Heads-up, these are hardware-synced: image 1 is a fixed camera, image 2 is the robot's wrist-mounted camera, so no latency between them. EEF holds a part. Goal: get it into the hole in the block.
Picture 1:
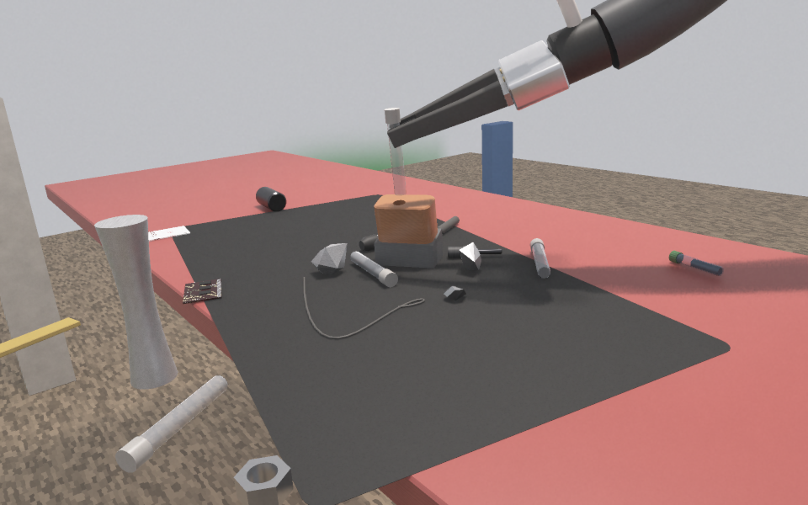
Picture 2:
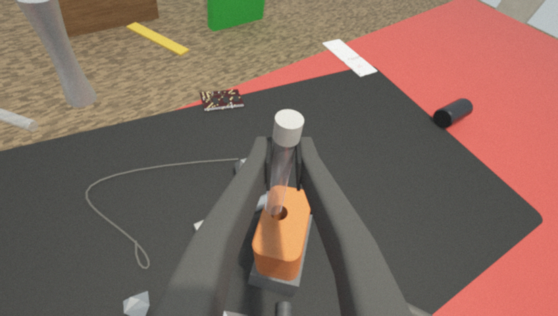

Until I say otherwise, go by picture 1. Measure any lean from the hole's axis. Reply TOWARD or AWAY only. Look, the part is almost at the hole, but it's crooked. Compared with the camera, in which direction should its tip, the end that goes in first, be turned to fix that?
AWAY

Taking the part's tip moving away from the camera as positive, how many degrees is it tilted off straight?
-7°

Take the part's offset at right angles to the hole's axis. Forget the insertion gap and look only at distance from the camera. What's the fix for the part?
Move it away from the camera.

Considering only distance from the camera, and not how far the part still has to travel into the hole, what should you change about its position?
Move it farther from the camera

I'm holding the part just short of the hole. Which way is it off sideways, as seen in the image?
Right.

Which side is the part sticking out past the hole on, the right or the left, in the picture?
right
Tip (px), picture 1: (400, 194)
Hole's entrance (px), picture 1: (399, 202)
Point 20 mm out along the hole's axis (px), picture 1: (397, 185)
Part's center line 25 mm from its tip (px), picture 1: (398, 170)
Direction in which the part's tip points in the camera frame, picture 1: [0.10, 0.93, 0.36]
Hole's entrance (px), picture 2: (279, 212)
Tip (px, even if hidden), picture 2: (273, 208)
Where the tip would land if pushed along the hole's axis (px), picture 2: (273, 216)
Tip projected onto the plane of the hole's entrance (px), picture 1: (401, 204)
